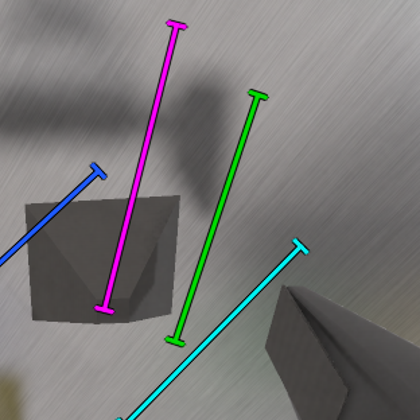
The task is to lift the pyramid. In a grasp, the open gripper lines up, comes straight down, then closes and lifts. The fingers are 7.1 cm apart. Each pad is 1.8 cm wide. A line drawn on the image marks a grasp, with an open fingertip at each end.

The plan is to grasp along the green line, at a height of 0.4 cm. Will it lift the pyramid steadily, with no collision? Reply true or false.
false
